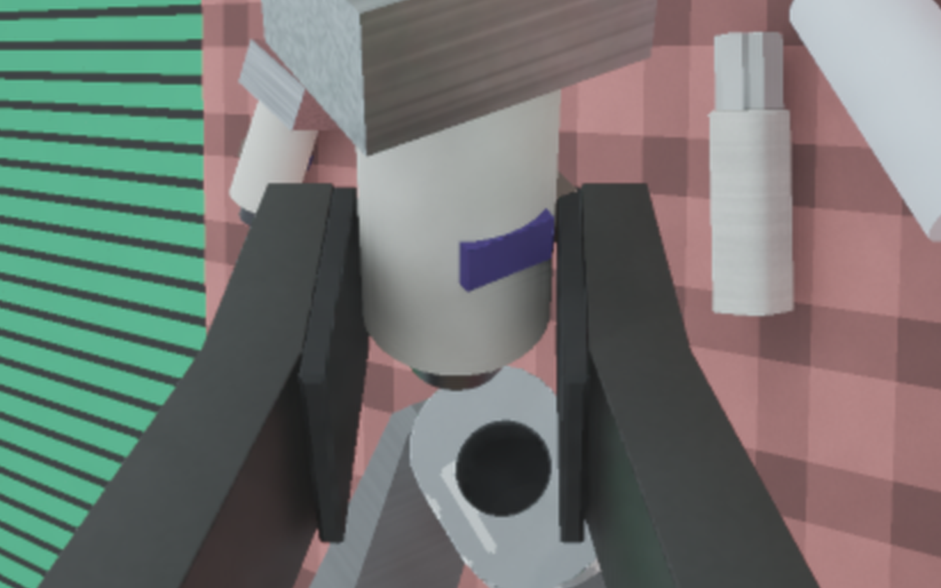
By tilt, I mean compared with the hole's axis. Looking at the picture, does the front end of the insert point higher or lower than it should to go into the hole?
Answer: lower

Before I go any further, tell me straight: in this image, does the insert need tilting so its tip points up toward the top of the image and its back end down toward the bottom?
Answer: Yes

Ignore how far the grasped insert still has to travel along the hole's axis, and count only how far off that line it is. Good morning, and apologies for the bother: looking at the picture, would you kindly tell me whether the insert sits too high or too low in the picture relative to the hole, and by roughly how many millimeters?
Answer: Too high, by 5 mm

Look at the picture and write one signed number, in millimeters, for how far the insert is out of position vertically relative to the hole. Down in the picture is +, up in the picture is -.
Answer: -5 mm

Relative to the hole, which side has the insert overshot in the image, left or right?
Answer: Left

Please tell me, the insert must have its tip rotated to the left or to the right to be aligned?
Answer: To the right.
